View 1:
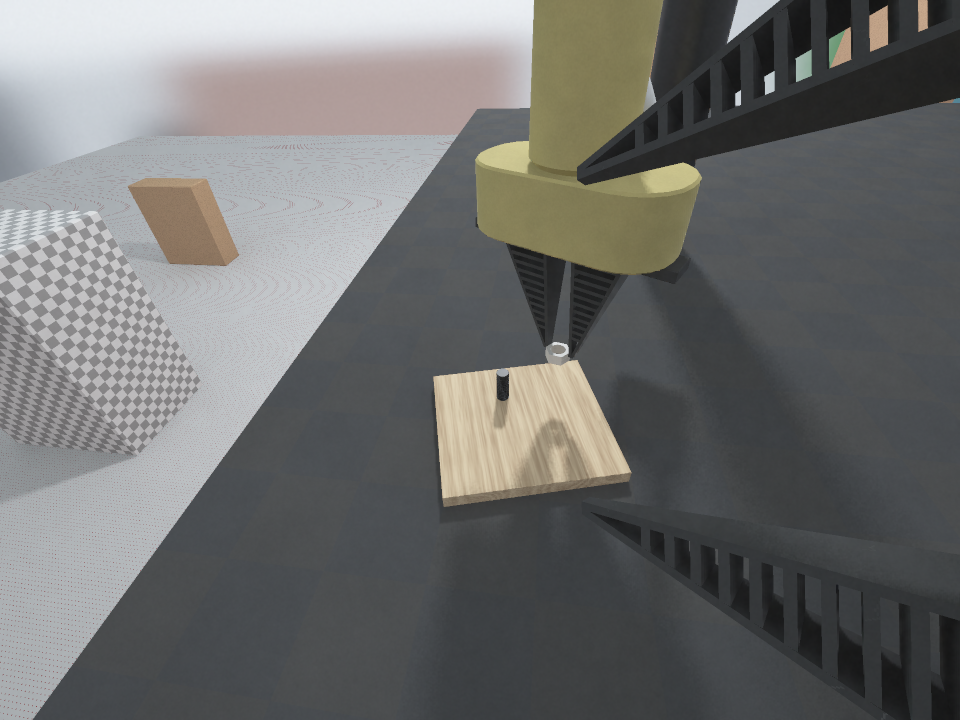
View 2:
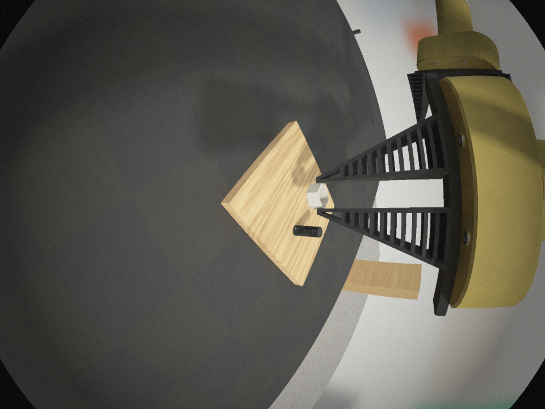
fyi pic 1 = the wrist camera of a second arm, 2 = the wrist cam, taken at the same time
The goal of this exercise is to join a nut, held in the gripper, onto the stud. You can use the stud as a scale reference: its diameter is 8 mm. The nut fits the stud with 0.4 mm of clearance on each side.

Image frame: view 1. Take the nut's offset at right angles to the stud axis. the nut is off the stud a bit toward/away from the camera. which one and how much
away, 7.9 mm
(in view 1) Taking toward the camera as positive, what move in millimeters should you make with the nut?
7.9 mm
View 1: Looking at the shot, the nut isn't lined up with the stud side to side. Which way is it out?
Right
